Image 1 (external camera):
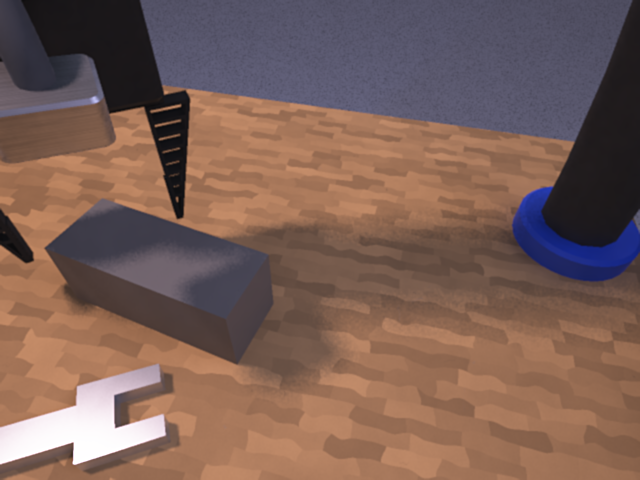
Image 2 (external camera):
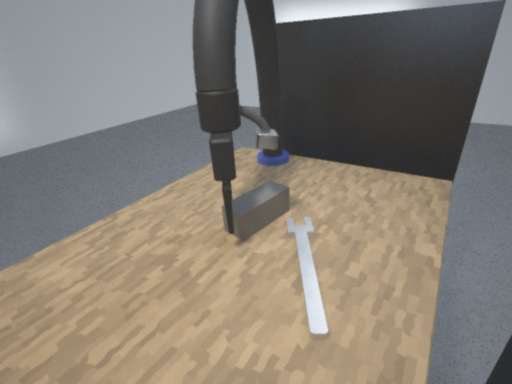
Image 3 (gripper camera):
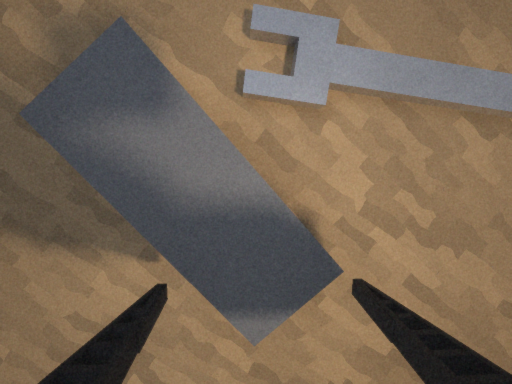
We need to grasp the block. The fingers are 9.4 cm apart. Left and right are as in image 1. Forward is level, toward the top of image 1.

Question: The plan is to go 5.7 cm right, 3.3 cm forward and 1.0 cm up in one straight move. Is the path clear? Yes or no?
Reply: No
